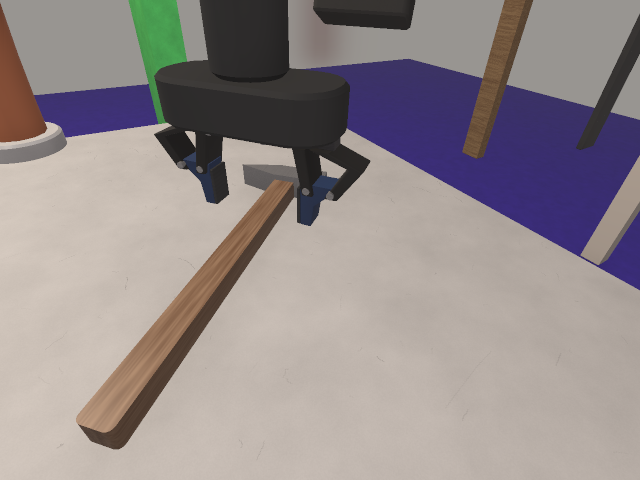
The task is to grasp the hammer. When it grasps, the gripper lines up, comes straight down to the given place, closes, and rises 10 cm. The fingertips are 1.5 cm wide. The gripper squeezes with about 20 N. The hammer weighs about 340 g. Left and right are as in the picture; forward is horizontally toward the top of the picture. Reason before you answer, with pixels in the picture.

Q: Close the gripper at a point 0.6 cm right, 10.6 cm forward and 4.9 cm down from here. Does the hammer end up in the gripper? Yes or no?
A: Open fingertips: (258, 189) and (311, 200)
Their height above the table: 0.7 cm
Way in: clear.
The fingers overlap it by 1.0 cm from their tips.
Width at the pads: 2.1 cm
Once gripped, the pads press on it head-on.
Weight: about 340 g
Center of mass: (282, 191), 0.2 cm horizontally from the middle of where it's gripped
The pads can hold that.
Answer: Yes
